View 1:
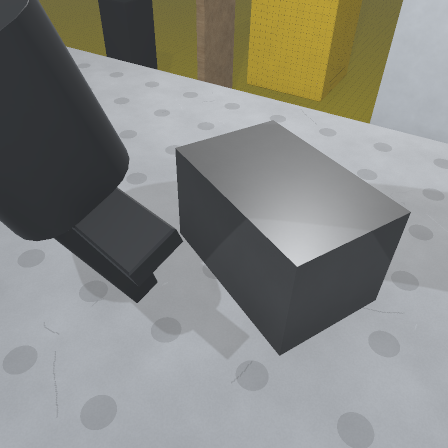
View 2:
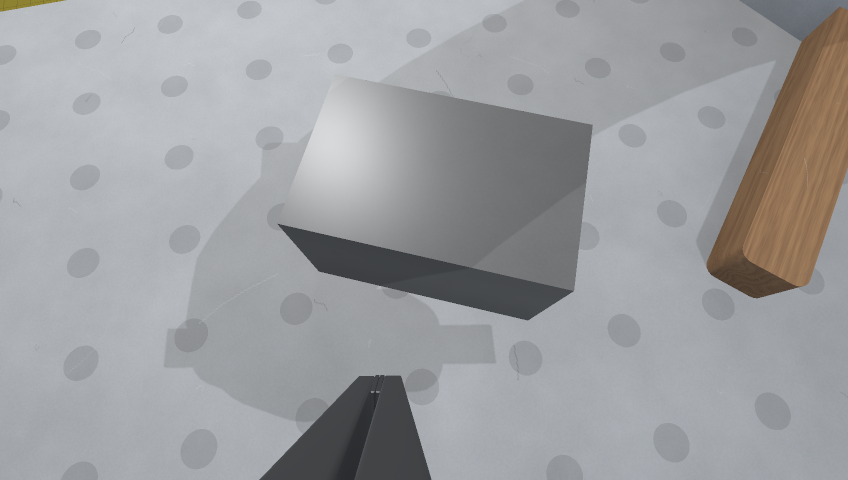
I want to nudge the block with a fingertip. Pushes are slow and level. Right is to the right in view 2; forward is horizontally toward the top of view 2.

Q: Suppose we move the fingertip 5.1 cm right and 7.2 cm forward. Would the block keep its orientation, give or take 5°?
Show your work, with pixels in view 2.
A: The push goes from [380, 392] to [500, 218].
In view 2, it goes mostly up.
The center of mass is at [439, 207]. Projected to the push's height, it's at [438, 214].
The push's line passes right of the center of mass.
Pushing up, right of the center of mass, turns it counterclockwise.
Answer: No

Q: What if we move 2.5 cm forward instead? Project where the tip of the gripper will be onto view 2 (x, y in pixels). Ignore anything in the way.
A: [382, 326]

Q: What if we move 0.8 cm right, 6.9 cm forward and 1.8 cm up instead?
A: [401, 208]

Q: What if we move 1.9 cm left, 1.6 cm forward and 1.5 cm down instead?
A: [340, 352]

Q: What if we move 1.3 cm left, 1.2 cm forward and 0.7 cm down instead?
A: [350, 362]

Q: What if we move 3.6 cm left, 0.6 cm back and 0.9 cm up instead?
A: [276, 411]
